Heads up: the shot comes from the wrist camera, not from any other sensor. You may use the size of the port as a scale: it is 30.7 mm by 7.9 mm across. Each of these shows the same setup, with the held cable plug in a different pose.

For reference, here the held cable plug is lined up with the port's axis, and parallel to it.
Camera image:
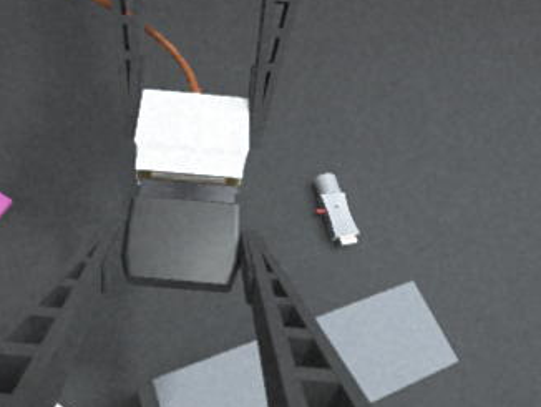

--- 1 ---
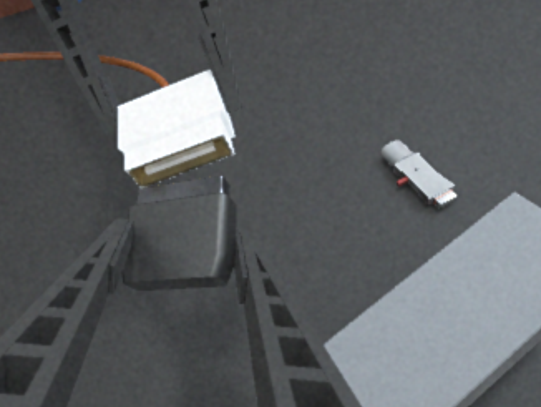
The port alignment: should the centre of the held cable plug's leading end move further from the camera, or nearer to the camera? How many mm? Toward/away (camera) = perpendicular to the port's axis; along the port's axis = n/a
6 mm nearer
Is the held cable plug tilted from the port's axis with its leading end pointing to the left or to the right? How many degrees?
12° right
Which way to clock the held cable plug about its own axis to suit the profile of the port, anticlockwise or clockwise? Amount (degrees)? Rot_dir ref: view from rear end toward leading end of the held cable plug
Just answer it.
4° clockwise
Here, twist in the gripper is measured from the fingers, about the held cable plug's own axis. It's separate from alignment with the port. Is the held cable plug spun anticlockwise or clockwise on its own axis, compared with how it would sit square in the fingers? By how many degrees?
28° anticlockwise
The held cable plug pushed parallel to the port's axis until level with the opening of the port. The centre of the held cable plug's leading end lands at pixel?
(181, 174)

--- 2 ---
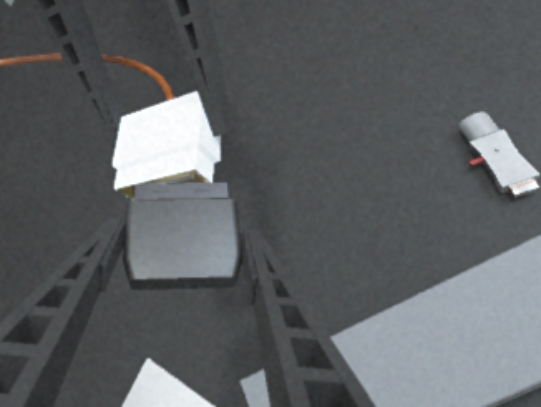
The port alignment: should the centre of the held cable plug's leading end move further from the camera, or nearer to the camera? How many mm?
7 mm further
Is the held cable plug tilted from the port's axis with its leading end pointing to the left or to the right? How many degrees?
6° left
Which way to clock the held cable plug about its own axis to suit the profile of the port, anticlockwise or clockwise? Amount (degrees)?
34° anticlockwise
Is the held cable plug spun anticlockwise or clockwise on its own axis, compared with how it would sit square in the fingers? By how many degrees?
0°
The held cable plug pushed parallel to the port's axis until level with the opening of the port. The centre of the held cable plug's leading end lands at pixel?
(182, 178)

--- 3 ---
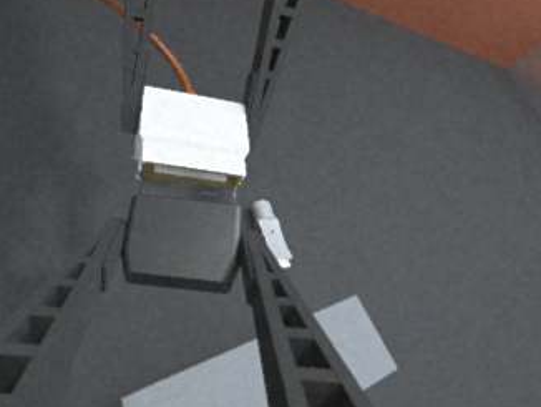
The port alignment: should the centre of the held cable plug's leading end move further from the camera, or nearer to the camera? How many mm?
3 mm nearer
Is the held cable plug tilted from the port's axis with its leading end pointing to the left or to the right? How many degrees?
6° right
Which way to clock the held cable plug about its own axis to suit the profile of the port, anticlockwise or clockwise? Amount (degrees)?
12° clockwise
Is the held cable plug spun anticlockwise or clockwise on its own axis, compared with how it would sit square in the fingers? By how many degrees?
0°
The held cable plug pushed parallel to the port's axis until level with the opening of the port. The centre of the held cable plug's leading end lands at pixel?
(189, 181)

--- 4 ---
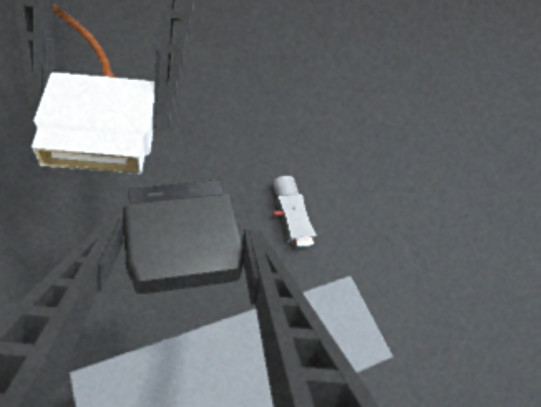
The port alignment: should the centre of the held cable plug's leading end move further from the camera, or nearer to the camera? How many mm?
0 mm
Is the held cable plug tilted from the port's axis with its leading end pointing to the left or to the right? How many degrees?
12° left
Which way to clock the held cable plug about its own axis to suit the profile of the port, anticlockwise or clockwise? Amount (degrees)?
0°
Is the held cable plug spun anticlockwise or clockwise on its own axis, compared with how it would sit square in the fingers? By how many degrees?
1° anticlockwise
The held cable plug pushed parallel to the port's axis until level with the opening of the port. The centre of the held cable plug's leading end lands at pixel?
(176, 176)

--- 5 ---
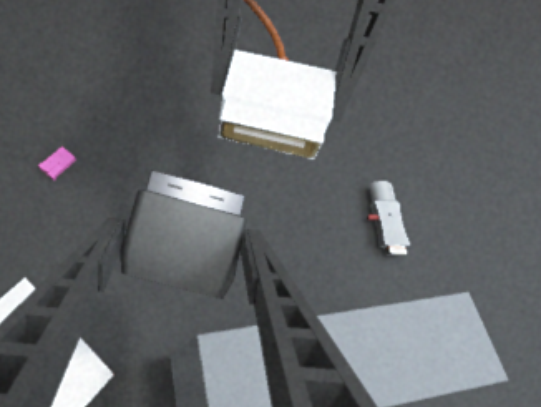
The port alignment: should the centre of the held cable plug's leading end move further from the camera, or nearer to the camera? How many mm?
1 mm nearer
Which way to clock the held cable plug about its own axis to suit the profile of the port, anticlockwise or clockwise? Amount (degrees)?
10° anticlockwise
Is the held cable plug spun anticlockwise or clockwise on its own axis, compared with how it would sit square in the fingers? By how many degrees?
8° clockwise
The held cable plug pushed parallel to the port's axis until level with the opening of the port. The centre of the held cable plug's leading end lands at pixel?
(212, 128)

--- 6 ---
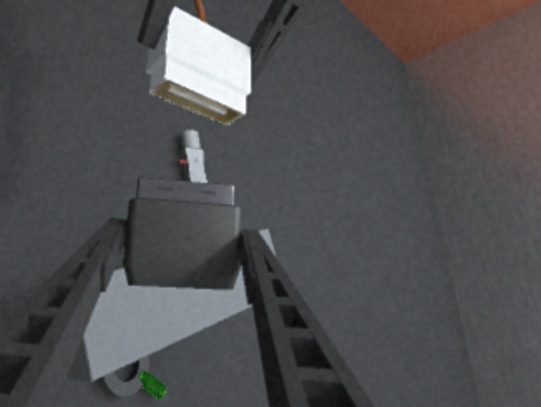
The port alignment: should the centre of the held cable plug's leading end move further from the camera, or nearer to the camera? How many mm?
1 mm further
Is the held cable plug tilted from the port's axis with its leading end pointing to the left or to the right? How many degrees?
1° left
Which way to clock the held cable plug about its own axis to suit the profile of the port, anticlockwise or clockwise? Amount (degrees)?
23° clockwise
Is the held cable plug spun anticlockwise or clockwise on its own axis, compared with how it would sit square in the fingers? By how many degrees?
9° clockwise
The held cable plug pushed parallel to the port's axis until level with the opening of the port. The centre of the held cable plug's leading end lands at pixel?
(191, 100)

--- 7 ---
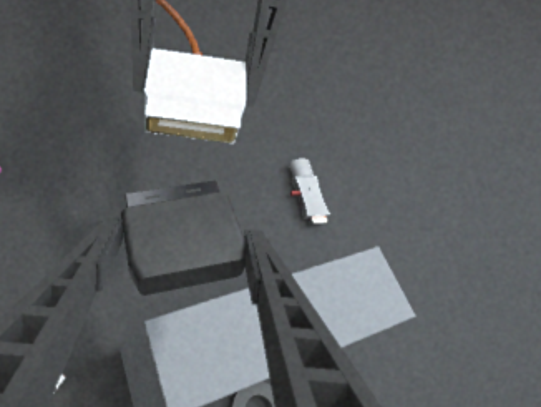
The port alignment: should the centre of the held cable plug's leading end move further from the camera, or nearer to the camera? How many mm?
0 mm
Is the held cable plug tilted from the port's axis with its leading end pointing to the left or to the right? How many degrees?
17° left
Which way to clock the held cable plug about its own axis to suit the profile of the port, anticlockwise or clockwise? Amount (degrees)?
4° clockwise
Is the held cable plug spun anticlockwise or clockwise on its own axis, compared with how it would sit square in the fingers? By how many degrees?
1° anticlockwise
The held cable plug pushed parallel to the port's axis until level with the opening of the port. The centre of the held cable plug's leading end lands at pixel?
(178, 127)
